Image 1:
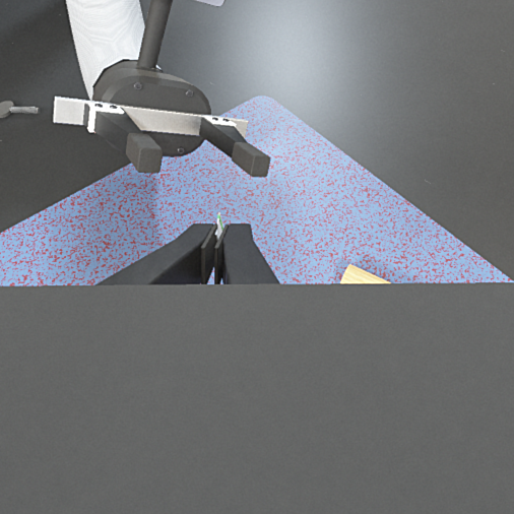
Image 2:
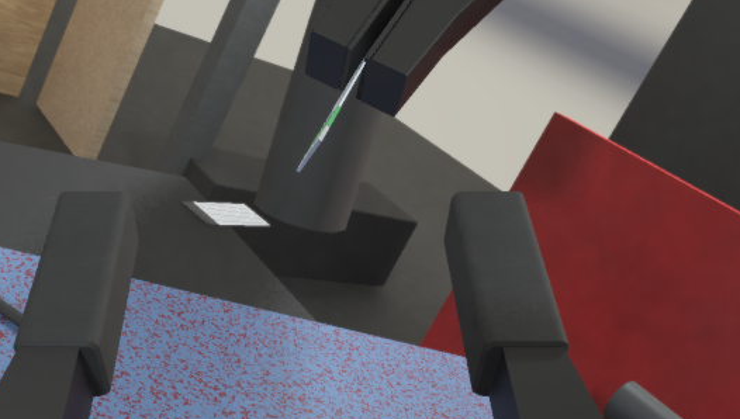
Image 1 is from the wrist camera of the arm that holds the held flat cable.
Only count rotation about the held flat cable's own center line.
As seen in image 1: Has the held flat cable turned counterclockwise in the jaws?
Yes
